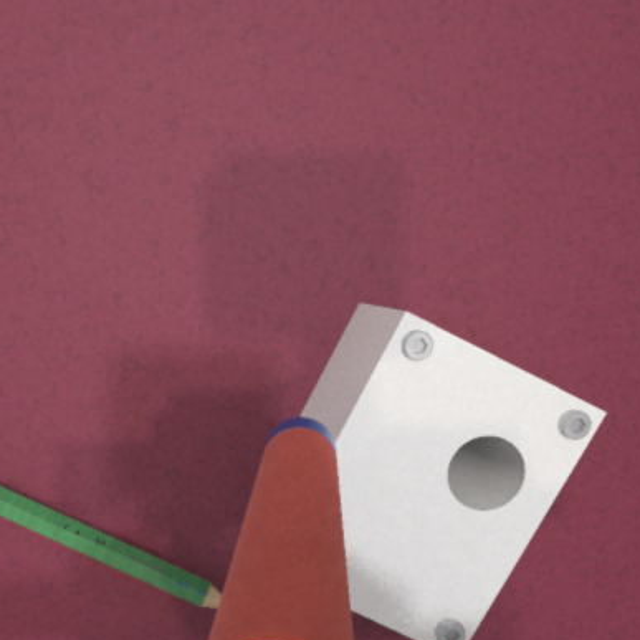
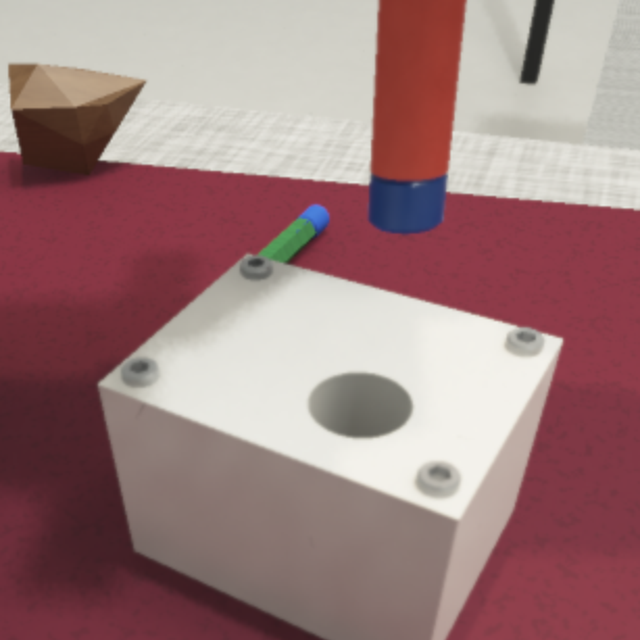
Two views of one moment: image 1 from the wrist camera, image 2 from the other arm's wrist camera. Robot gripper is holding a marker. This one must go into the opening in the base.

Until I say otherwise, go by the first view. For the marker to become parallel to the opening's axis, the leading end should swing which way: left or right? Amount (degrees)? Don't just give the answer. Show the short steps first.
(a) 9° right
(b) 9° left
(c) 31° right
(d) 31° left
Leading end at [301, 449]
50 mm back along its center line: [290, 553]
If it were straight, that would be at [352, 549]
The difference has a component of 60.4 px left
At about 7.48 px/mm, that's 60.4 / 7.48 = 8.1 mm
Its tail end leans asin(8.1 / 50) = 9° that way, so its leading end points right
Answer: b

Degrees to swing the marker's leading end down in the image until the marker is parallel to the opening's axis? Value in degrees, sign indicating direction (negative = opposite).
1

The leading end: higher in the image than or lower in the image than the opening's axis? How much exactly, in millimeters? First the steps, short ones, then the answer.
Leading end at [301, 449], opening at [486, 473]
Gap along the axis ≈ 9.9 mm
Pushed straight in, it lands at [295, 437]
Its miss has a component of 35.8 px up in the image
Scale that way ≈ 4.29 px/mm
Offset = 35.8 / 4.29 = 8.3 mm
Answer: higher, 8.3 mm

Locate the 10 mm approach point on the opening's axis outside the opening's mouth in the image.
[506, 487]

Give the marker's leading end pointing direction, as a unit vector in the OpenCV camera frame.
[0.16, -0.17, 0.97]

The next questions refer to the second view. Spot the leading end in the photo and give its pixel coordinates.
[404, 223]

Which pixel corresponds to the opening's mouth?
[360, 403]

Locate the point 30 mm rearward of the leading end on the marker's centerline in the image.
[418, 46]

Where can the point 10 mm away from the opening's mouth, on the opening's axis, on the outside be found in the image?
[363, 354]

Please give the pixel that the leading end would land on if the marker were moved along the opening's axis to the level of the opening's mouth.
[399, 269]

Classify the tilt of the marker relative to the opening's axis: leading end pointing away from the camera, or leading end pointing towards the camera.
towards

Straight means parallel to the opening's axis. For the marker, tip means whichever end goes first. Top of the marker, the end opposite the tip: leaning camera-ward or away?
Away
